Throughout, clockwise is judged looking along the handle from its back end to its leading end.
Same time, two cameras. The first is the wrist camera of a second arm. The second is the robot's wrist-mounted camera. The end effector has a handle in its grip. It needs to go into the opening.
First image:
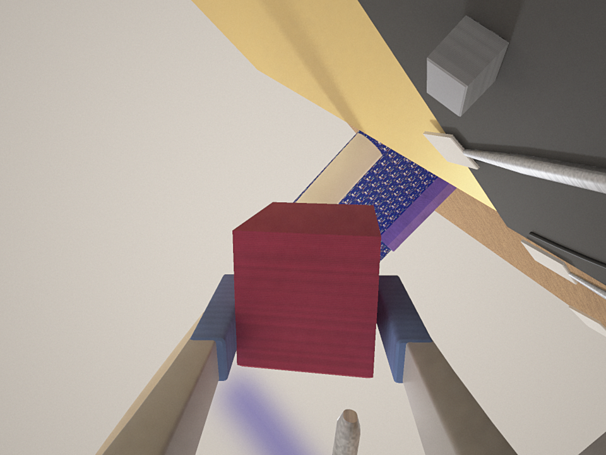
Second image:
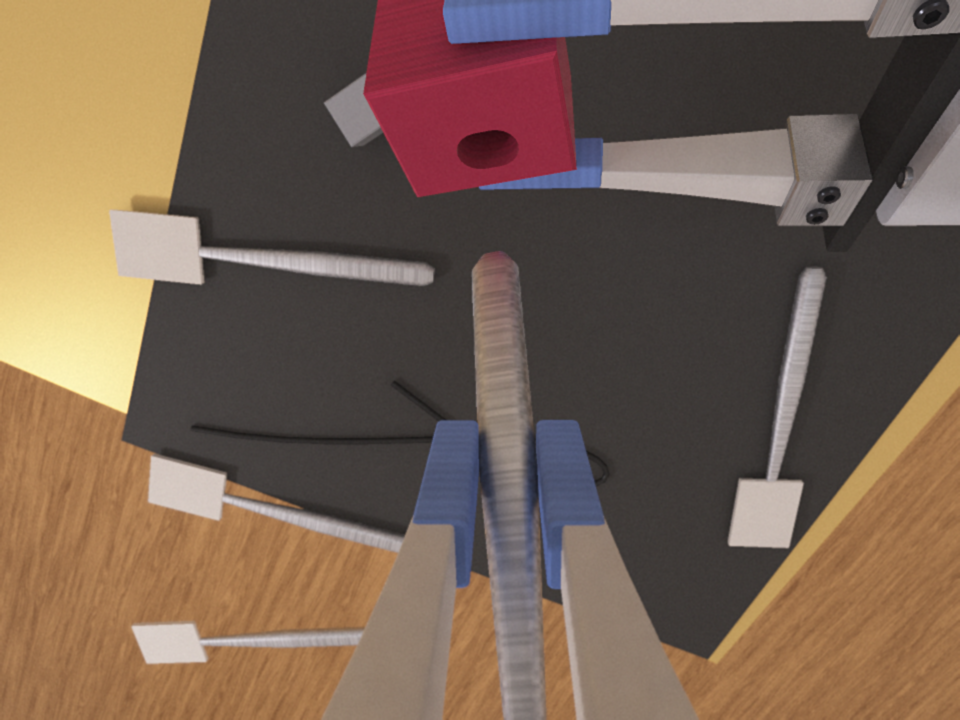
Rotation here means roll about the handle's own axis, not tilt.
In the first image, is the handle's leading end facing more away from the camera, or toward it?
toward
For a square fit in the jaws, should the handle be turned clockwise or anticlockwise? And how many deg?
clockwise, 11°
